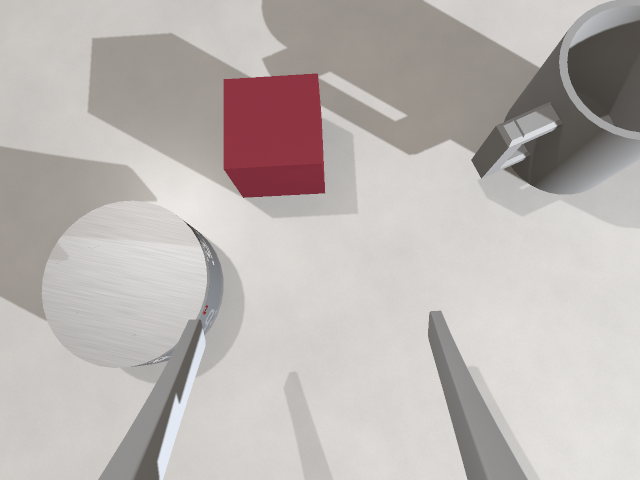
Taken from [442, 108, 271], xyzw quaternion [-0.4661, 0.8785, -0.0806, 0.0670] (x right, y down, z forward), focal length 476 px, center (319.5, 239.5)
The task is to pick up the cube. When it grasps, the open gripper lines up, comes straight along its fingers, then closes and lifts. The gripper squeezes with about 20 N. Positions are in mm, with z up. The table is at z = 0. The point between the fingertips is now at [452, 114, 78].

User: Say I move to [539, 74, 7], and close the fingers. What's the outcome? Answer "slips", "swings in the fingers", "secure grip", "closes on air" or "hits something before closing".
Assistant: secure grip

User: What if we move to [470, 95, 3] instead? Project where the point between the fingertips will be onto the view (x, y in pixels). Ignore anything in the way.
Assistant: [332, 284]

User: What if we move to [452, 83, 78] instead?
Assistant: [378, 283]
